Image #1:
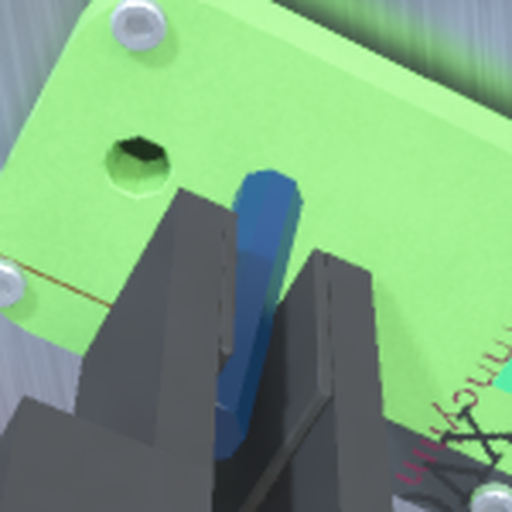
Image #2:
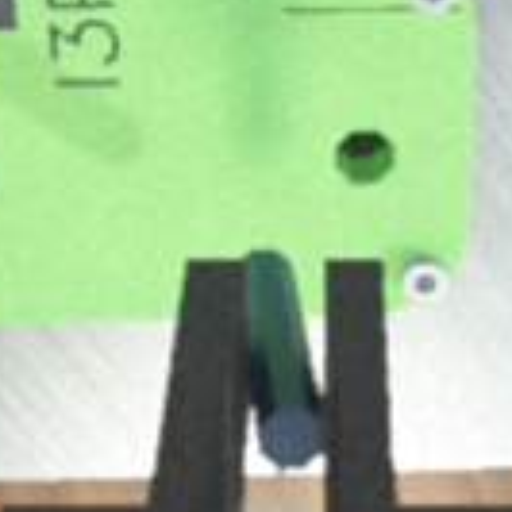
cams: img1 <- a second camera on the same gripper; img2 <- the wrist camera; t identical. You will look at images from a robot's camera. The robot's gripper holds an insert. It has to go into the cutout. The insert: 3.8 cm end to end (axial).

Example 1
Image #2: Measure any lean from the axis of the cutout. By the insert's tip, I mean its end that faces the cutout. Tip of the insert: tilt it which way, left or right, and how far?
4° to the right

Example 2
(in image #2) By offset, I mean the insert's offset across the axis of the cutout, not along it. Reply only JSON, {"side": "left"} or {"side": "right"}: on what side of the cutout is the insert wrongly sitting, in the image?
{"side": "left"}

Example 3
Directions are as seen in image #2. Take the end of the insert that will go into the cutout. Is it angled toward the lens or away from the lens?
Away from the lens

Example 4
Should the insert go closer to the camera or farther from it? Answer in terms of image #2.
Closer

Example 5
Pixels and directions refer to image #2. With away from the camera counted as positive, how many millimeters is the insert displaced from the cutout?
9.3 mm
